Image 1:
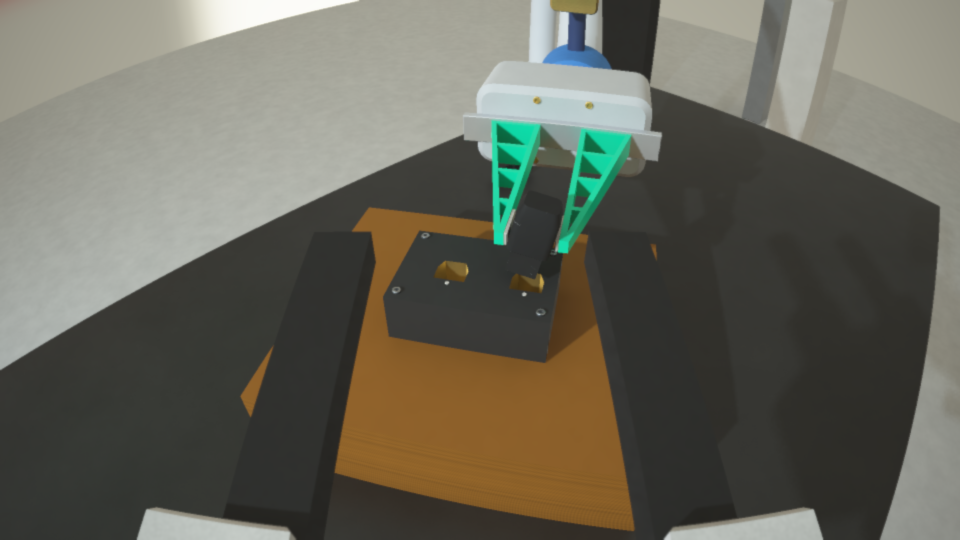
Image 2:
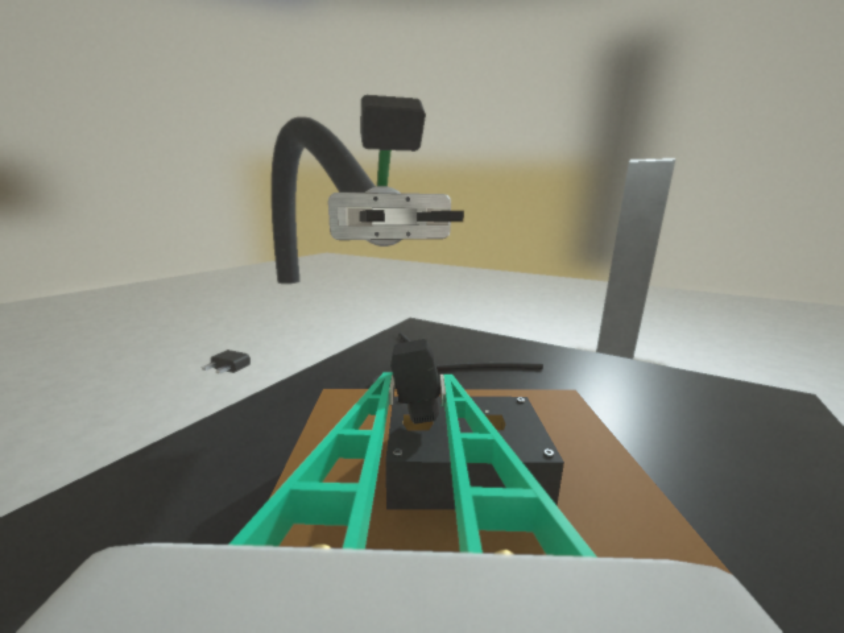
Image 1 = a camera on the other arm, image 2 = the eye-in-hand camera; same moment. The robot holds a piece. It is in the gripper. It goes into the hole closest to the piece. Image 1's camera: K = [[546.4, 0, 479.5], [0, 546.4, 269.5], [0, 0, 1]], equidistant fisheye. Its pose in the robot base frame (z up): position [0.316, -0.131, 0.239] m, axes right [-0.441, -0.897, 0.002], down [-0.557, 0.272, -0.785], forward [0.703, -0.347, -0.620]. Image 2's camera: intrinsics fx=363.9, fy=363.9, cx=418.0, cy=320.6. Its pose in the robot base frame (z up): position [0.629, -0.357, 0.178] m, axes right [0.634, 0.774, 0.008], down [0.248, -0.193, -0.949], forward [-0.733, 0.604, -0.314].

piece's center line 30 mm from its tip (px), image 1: [537, 219]
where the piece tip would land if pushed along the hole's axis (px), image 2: [424, 425]
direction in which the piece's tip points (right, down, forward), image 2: [0.19, 0.93, 0.30]
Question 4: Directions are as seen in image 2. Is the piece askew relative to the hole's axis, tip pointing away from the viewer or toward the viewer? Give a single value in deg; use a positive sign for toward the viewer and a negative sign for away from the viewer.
0
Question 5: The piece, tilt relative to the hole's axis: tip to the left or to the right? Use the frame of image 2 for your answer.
right
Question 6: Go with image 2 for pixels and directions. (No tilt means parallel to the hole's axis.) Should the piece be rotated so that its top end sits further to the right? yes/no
yes
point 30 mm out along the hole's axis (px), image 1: [531, 232]
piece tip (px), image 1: [522, 266]
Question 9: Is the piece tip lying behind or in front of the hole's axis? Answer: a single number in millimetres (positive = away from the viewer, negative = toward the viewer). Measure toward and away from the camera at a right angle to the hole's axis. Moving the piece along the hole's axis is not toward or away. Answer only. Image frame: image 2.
-3.3
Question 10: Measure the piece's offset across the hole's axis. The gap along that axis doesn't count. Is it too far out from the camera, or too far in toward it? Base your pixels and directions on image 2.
Too far in toward the camera, 3.3 mm.
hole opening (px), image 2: [418, 422]
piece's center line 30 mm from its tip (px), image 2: [413, 364]
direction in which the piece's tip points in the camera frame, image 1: [-0.20, 0.74, 0.65]
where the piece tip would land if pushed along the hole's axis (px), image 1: [521, 276]
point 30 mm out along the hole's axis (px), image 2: [418, 372]
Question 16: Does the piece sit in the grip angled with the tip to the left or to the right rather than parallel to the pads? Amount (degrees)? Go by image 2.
right, 13°
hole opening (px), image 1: [527, 281]
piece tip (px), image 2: [424, 415]
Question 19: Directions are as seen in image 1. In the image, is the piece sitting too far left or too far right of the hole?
Left
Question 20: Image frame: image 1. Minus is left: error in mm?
-3.1 mm
